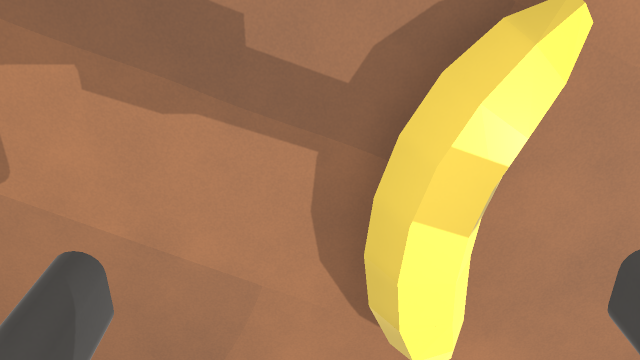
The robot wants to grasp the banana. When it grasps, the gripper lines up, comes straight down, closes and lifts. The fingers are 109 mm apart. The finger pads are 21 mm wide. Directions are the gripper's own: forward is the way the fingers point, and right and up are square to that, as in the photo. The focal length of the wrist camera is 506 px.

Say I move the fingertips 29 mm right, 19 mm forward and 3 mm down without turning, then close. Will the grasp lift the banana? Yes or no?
No
